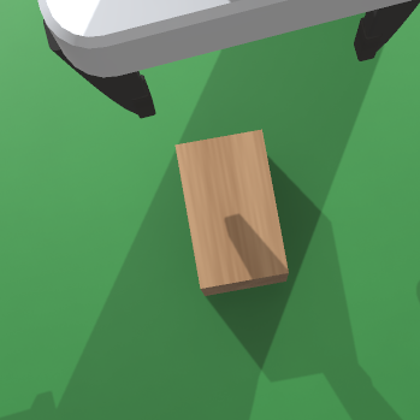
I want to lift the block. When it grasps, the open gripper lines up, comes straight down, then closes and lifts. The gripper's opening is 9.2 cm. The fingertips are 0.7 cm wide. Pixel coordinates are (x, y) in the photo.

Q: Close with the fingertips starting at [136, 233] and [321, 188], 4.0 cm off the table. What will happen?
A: It's held firmly, and lifts cleanly.
